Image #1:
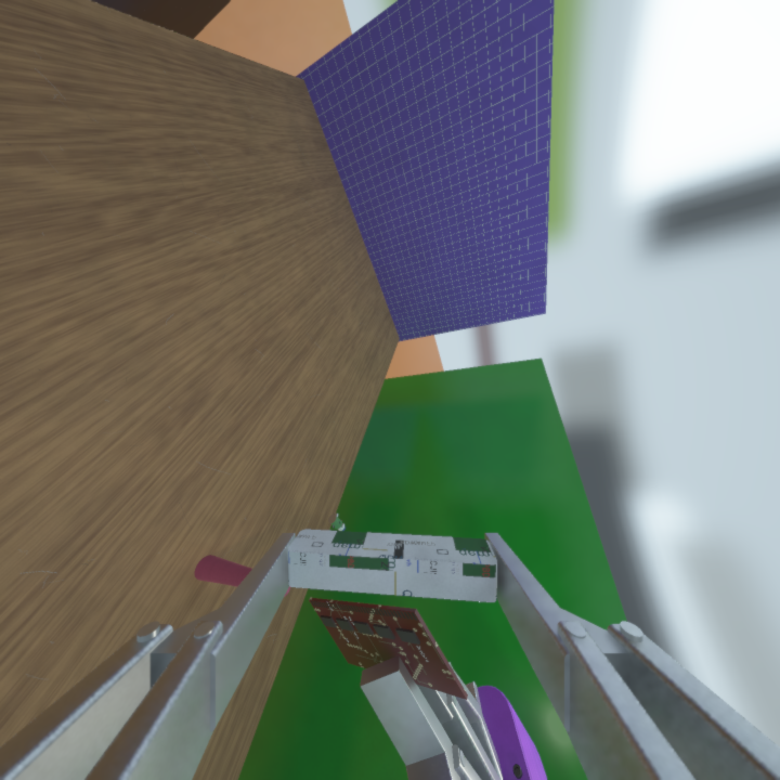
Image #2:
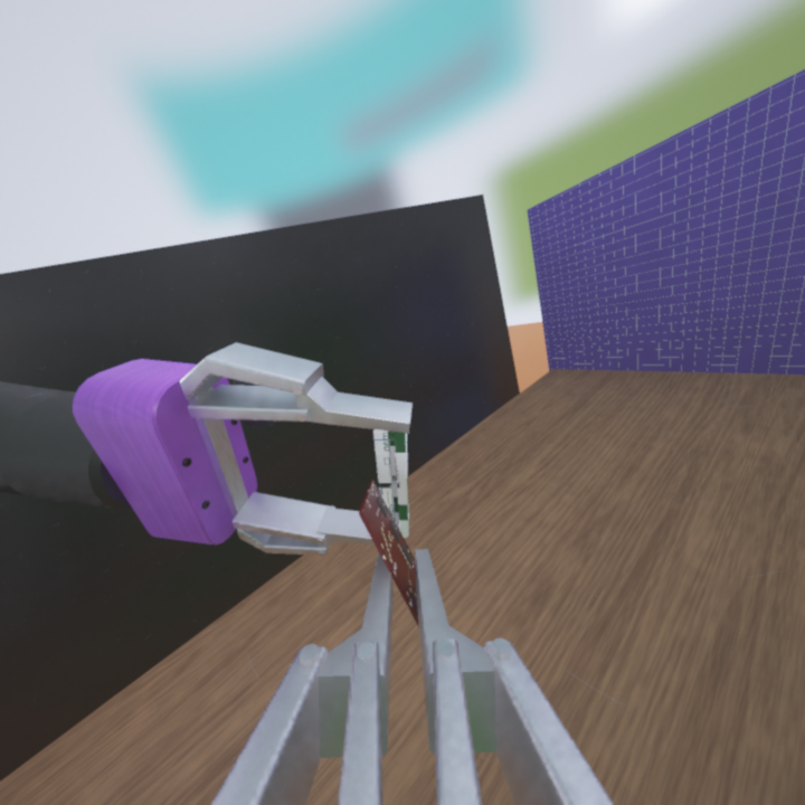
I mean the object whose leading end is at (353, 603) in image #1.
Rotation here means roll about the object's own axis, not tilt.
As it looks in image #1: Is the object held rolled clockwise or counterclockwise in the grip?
Clockwise
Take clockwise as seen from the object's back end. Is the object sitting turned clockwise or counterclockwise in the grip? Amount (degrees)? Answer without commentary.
Counterclockwise, 26°
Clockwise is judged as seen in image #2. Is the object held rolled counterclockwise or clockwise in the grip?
Counterclockwise
